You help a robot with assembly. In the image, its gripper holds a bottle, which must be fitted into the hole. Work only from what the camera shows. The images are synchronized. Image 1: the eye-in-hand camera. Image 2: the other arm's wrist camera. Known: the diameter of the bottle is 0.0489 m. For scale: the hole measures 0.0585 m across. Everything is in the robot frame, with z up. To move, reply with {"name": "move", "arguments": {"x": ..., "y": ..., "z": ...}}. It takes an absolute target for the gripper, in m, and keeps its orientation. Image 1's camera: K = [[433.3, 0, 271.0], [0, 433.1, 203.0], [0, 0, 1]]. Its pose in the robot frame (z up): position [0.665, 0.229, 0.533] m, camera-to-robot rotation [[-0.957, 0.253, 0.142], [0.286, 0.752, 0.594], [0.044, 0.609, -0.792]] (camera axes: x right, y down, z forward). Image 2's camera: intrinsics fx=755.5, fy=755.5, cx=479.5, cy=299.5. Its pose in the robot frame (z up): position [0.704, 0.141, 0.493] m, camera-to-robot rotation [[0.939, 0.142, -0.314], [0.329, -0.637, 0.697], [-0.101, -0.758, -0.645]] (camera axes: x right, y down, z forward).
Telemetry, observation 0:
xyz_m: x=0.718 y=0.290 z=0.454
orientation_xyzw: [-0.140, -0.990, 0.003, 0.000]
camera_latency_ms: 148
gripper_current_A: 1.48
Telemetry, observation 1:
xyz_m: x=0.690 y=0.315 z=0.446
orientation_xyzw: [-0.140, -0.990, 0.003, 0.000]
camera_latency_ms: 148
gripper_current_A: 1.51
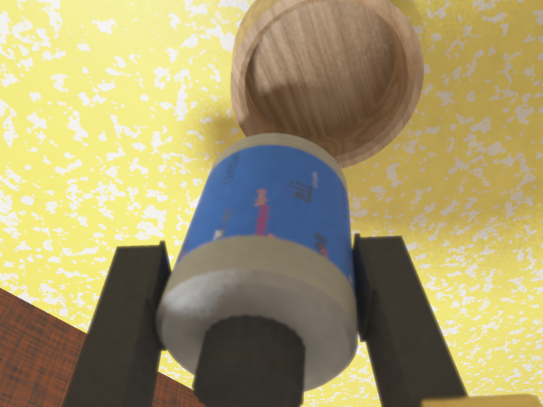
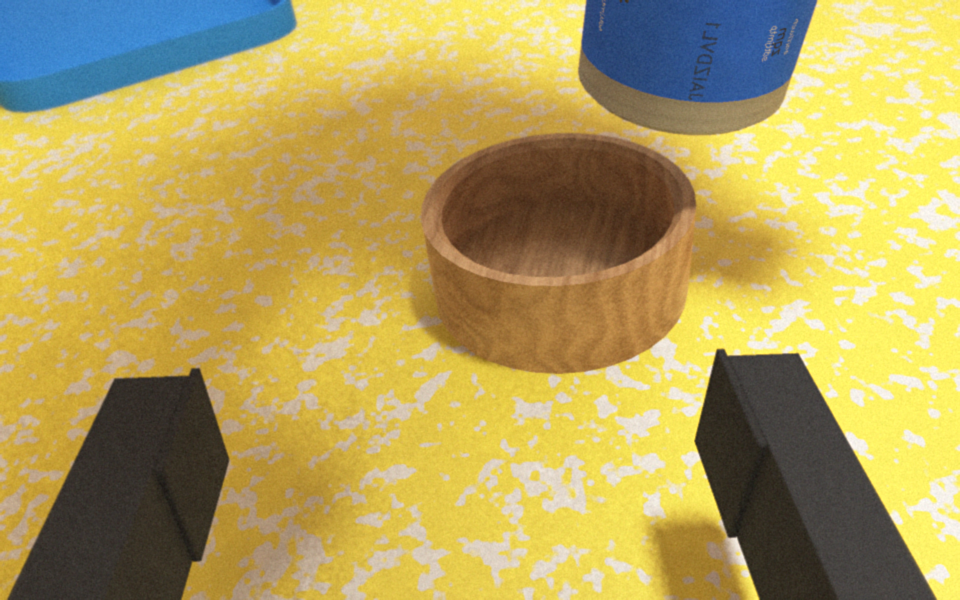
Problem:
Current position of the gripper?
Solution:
x=0.690 y=0.315 z=0.446

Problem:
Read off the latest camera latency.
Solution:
148 ms
